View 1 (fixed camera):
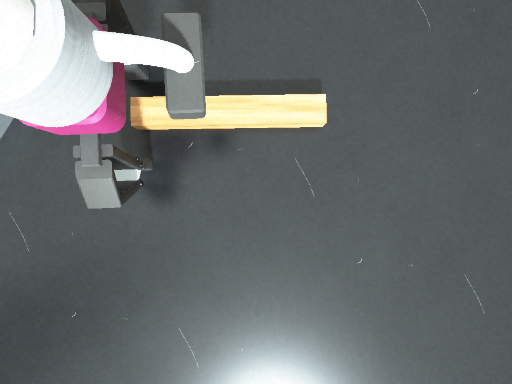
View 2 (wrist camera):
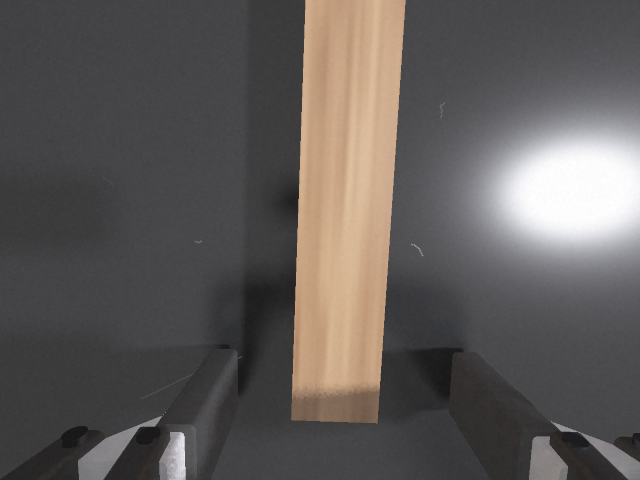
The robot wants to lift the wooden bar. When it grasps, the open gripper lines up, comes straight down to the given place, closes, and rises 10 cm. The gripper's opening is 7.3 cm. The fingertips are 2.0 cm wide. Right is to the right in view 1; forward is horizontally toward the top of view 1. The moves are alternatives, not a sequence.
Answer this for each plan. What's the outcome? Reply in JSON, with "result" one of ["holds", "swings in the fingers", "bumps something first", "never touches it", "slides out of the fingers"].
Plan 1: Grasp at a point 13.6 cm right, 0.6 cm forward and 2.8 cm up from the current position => {"result": "never touches it"}
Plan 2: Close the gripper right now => {"result": "holds"}
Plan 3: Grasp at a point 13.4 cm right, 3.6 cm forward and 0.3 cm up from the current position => {"result": "bumps something first"}
